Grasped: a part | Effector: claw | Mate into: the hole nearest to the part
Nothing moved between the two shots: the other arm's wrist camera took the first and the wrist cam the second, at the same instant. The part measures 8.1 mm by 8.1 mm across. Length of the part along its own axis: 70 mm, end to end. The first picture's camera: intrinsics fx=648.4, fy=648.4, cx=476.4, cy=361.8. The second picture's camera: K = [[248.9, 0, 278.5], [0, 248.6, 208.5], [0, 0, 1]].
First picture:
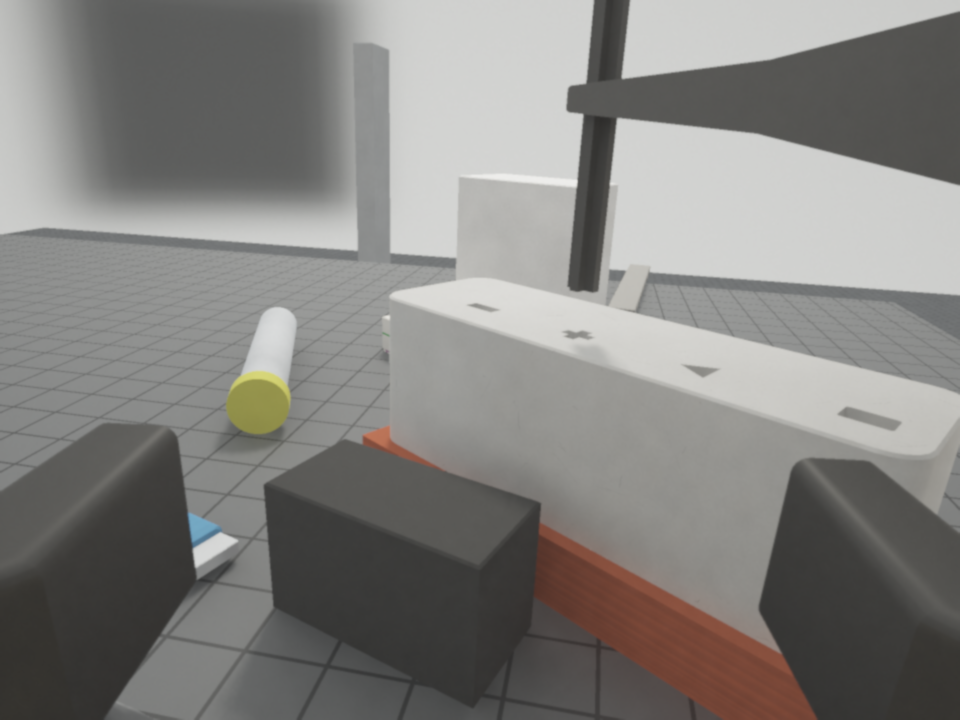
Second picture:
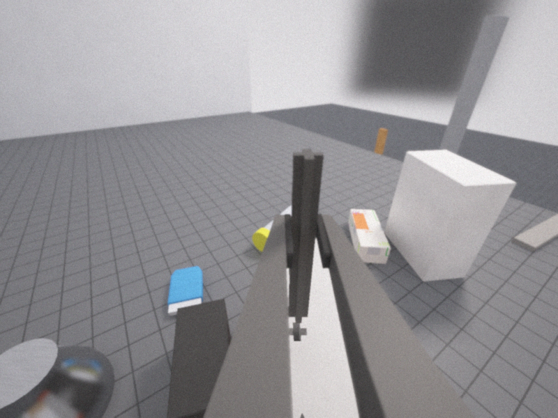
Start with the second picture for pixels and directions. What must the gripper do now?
It's lined up and straight, so slide it straight in.

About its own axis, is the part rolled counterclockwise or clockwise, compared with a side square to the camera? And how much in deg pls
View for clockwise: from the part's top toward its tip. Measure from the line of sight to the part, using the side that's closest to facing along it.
Counterclockwise, 7 degrees

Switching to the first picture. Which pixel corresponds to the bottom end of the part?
[582, 289]

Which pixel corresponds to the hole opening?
[577, 334]

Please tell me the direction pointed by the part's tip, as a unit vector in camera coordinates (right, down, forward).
[-0.04, 0.94, 0.34]

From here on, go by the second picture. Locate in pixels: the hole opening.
[296, 331]

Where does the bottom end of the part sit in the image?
[297, 314]

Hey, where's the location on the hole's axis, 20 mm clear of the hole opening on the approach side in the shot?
[298, 302]

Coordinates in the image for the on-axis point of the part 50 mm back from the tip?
[304, 214]

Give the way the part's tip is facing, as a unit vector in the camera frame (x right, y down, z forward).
[0.00, 0.85, 0.53]

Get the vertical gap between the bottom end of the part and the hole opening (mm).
12.3 mm

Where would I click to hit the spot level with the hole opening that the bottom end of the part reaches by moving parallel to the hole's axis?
[296, 331]

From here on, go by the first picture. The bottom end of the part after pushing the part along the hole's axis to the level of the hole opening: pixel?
[578, 334]
